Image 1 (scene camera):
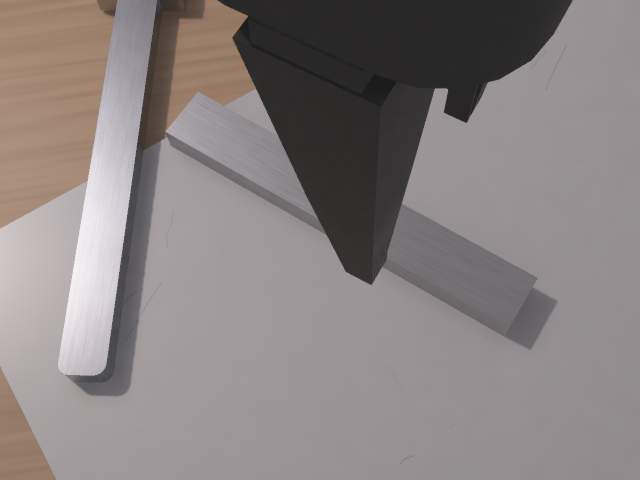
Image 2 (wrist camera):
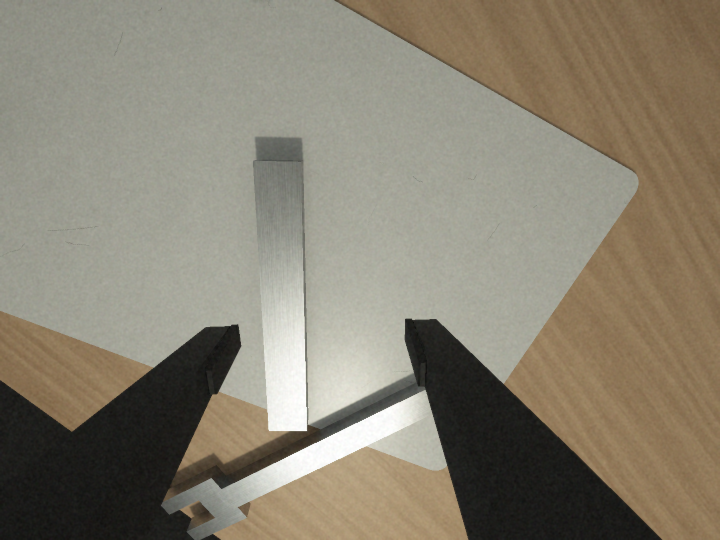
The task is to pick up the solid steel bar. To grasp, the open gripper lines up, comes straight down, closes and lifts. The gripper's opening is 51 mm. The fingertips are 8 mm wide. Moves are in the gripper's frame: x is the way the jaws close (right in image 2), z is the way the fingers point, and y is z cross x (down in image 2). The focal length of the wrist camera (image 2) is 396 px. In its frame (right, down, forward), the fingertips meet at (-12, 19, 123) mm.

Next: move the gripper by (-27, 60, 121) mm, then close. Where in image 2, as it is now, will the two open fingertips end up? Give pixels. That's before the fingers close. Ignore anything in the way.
(257, 330) and (336, 327)

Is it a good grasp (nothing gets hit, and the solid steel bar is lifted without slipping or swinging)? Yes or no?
Yes

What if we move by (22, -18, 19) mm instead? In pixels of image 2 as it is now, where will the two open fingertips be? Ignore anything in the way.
(312, 260) and (460, 256)
